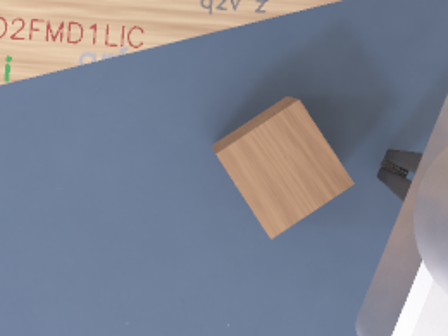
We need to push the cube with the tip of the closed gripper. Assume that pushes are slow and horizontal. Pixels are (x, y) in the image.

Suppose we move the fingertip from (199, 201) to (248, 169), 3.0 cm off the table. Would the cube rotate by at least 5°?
Yes
